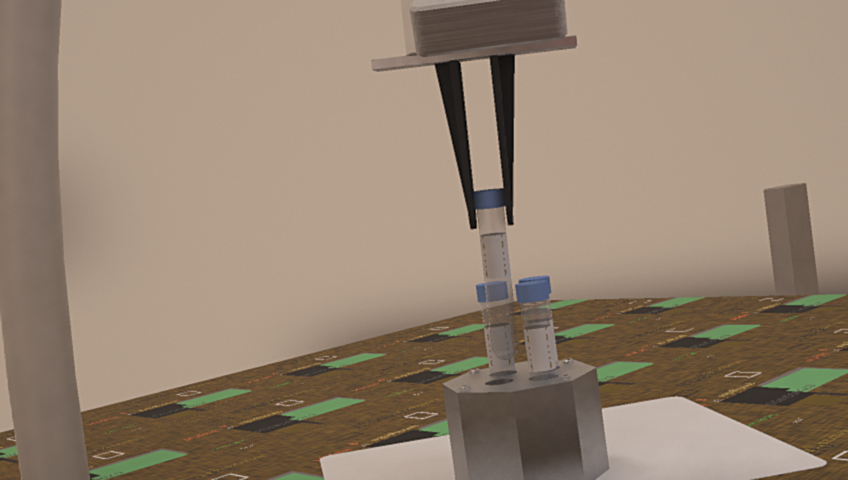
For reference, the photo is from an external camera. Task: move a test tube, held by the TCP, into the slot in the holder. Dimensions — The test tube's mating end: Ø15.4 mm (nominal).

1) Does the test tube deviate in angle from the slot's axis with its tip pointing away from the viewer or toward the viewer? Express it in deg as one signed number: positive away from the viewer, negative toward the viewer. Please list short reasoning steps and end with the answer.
If it were straight, the test tube would be seen about 80° from end-on
It's seen about 78° from end-on
Its rear end leans 80 - 78 = 2° toward the viewer, so its tip points away from the viewer
Final answer: 2
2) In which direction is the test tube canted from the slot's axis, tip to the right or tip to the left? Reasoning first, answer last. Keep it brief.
Tip at (506, 359)
50 mm back along its center line: (497, 274)
If it were straight, that would be at (494, 273)
The difference has a component of 2.4 px to the right
At about 1.75 px/mm, that's 2.4 / 1.75 = 1.4 mm
Its rear end leans asin(1.4 / 50) = 2° that way, so its tip points to the left
Final answer: left
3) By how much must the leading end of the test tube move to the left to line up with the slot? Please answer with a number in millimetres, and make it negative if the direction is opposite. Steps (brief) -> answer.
Tip at (506, 359), slot at (499, 382)
Gap along the axis ≈ 11.7 mm
Pushed straight in, it lands at (508, 379)
Its miss has a component of 10.0 px to the right
Scale that way ≈ 1.74 px/mm
Offset = 10.0 / 1.74 = 5.7 mm
Final answer: 5.7
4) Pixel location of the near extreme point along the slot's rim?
(499, 384)
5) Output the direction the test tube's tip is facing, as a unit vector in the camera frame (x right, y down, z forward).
[0.11, 0.99, 0.10]
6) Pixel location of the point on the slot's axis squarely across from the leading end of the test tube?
(496, 361)
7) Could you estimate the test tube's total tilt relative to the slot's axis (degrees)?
3 degrees
